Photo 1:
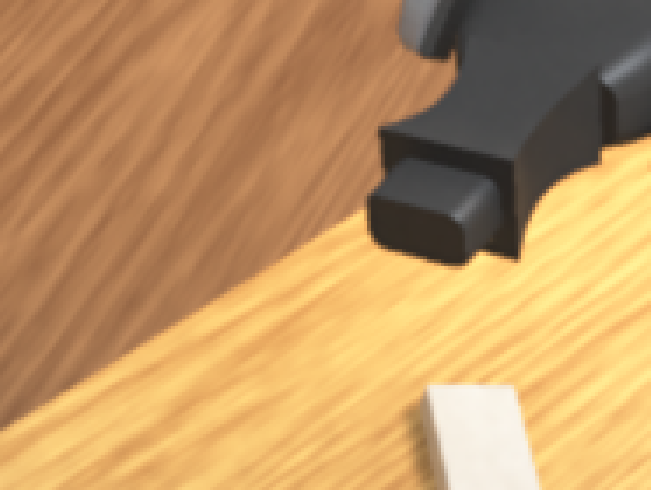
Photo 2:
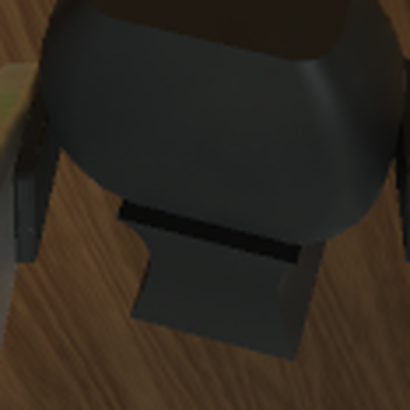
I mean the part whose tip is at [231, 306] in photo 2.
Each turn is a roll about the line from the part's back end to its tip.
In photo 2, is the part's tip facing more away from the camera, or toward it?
away
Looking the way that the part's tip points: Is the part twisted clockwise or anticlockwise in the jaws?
clockwise
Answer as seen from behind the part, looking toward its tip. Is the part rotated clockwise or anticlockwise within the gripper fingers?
clockwise
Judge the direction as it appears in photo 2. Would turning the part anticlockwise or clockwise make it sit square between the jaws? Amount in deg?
anticlockwise, 15°
